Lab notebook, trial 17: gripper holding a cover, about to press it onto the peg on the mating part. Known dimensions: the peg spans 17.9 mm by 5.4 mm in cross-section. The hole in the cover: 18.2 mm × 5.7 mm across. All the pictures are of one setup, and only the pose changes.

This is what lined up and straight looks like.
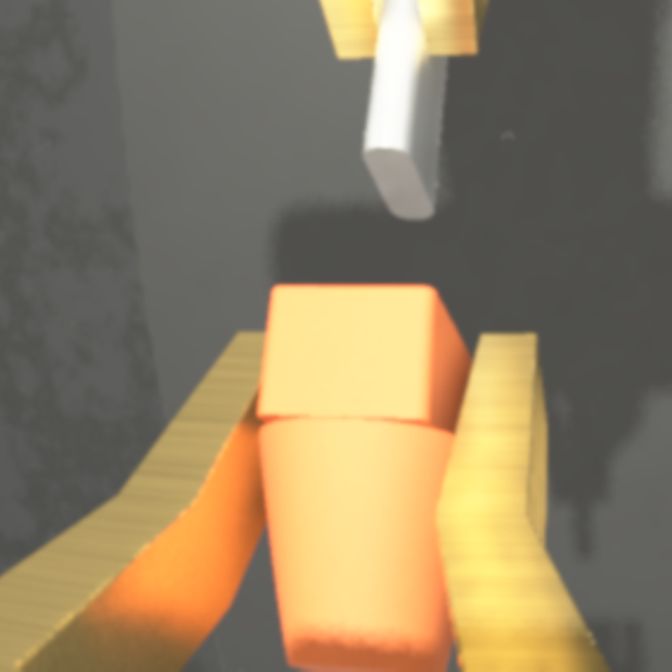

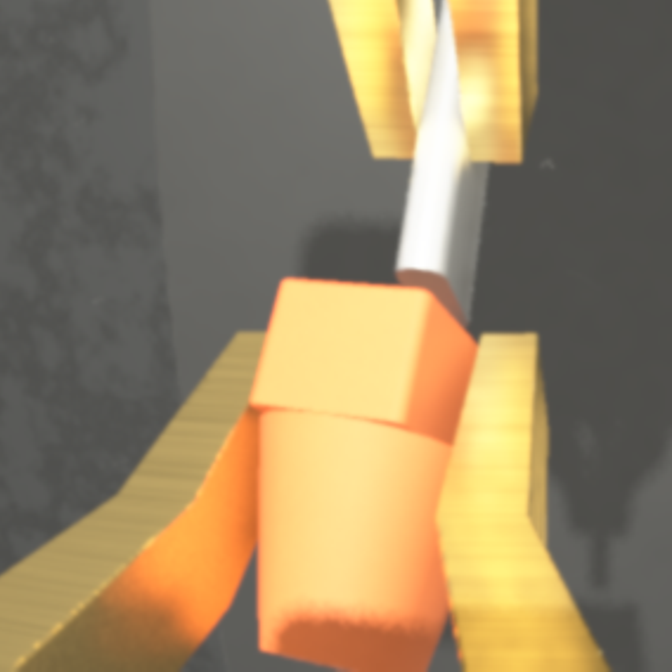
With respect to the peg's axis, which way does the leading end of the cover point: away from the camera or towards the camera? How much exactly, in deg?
Towards, 1.1°
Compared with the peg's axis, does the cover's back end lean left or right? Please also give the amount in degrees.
Left, 4.1°
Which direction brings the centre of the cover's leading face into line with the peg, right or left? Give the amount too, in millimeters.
Right, 2.3 mm

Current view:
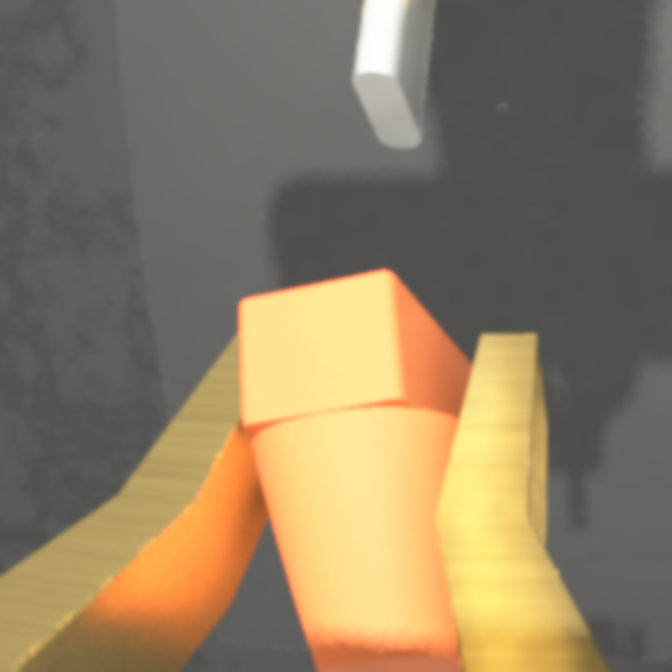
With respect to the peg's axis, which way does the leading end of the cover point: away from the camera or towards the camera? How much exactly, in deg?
Away, 4.7°
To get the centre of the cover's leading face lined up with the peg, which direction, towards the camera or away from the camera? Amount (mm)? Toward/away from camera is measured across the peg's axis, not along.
Away, 0.1 mm
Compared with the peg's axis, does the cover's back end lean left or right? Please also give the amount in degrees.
Right, 8.4°
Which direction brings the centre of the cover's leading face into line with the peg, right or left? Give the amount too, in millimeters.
0.0 mm

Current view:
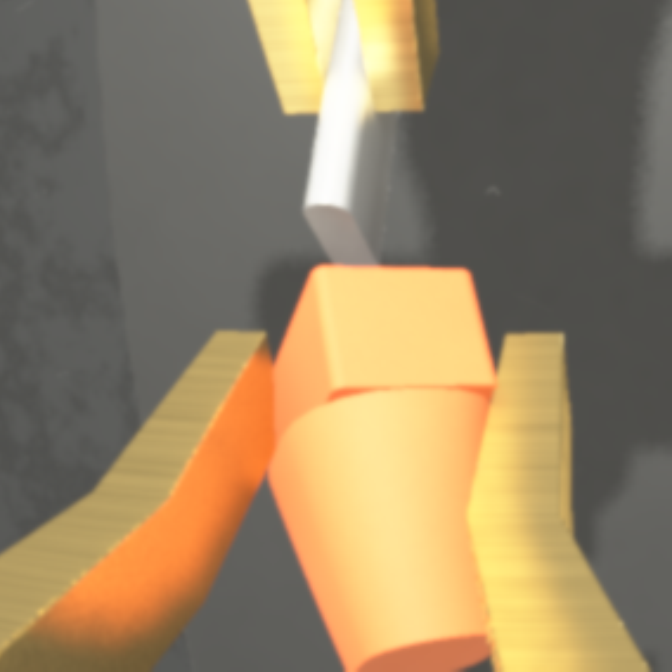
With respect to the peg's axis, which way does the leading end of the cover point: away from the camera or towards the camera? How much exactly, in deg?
Away, 6.8°
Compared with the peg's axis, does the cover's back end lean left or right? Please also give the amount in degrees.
Right, 14.2°
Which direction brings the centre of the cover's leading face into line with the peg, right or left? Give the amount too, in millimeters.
Left, 3.1 mm
